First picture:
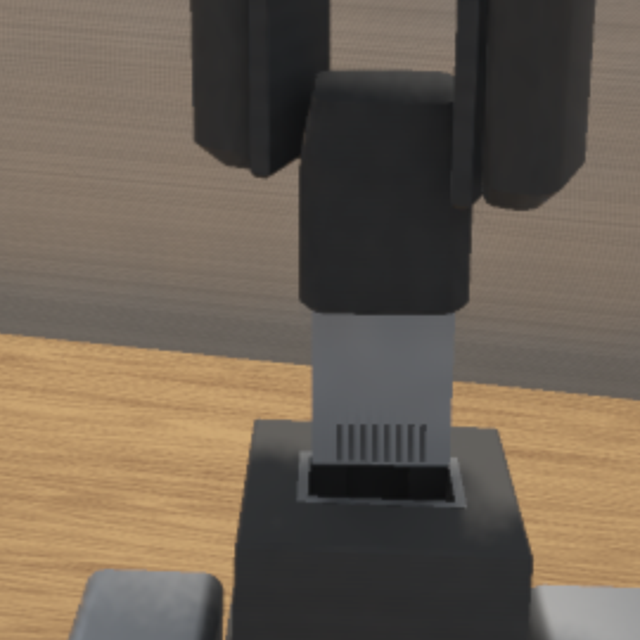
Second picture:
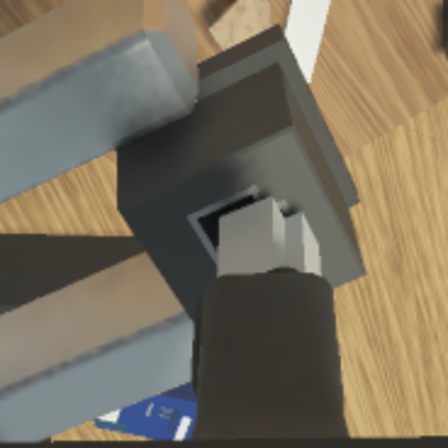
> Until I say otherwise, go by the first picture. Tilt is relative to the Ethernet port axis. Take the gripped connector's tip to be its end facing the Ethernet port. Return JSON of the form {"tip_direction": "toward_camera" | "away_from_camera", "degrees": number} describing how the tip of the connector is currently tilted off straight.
{"tip_direction": "away_from_camera", "degrees": 5}
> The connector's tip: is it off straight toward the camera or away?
Away, by 5°.
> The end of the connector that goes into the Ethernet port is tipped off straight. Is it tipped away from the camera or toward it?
away
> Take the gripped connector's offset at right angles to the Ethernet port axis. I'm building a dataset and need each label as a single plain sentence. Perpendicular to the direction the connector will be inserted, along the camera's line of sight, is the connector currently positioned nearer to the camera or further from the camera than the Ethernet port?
It is positioned further from the camera.
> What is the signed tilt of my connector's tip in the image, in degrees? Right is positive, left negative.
2°
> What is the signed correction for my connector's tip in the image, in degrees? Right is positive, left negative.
-2°
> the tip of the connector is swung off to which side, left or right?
right
